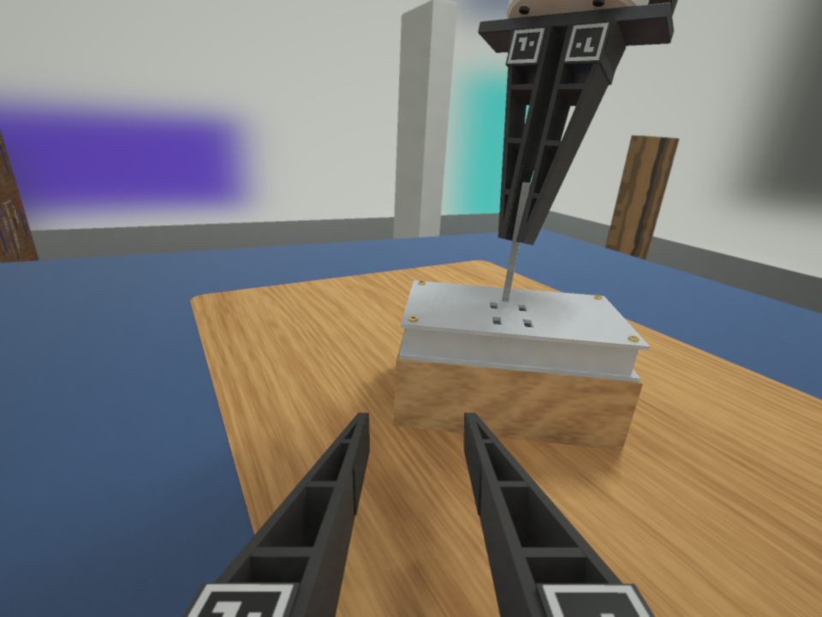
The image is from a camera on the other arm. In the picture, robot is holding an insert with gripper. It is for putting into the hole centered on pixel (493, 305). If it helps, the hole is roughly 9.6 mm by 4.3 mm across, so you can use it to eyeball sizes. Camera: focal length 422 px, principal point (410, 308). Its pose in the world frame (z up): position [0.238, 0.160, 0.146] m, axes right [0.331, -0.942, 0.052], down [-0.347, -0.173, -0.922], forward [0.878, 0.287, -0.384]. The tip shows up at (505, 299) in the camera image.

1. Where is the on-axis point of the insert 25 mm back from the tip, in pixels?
(513, 255)

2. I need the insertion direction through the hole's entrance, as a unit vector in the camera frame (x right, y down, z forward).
[-0.05, 0.92, 0.38]

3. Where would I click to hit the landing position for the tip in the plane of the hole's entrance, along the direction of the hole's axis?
(504, 303)

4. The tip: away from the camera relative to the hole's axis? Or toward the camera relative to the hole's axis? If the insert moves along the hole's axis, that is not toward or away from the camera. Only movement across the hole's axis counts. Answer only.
Away

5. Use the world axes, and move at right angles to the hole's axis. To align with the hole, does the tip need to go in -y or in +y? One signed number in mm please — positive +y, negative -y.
5.5

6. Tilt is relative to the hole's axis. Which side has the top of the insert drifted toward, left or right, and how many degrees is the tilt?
Right, 2°

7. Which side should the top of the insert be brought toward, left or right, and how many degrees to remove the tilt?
Left, 2°

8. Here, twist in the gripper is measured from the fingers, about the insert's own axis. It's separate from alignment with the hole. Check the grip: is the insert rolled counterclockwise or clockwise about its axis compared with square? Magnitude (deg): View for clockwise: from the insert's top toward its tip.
Hard to tell from this view: somewhere between 4° counterclockwise and 33° counterclockwise. I'd look again from closer, or from another side.

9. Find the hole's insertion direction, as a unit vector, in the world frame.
[0.00, 0.00, -1.00]

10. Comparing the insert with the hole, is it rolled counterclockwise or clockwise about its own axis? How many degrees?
Can't tell exactly from this view: somewhere between 18° clockwise and 11° counterclockwise. A closer look or another angle would help.

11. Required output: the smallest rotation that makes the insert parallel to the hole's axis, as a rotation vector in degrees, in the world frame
[-1, -3, 0]

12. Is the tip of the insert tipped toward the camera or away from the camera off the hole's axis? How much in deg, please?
3° toward

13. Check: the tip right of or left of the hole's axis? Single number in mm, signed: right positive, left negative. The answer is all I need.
5.9

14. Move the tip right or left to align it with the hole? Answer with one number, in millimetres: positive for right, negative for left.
-5.9

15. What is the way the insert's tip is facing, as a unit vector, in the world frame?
[-0.05, 0.03, -1.00]

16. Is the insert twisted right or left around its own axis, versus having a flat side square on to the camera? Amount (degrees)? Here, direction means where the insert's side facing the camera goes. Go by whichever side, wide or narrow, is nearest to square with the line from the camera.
Hard to tell from this view: probably between 13° left and 16° right. I'd look again from closer, or from another side.
